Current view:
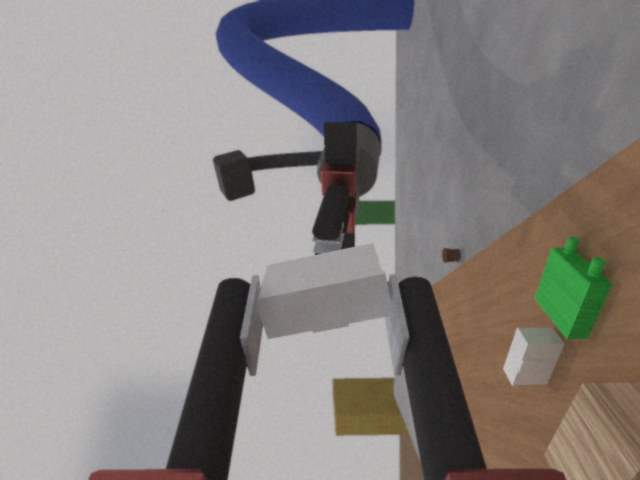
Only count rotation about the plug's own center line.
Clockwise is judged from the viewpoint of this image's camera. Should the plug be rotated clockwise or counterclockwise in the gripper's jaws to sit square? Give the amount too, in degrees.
clockwise, 13°
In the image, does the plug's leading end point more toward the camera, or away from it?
away
